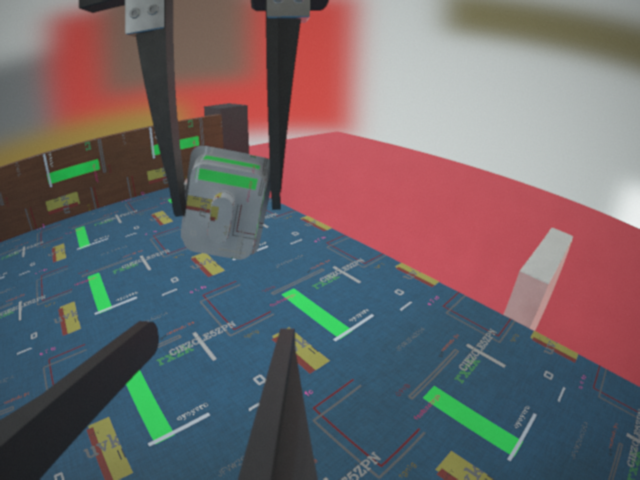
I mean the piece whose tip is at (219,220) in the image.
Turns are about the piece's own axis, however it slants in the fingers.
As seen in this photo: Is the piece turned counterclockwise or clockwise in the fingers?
Clockwise
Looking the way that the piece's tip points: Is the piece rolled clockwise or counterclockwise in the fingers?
Counterclockwise
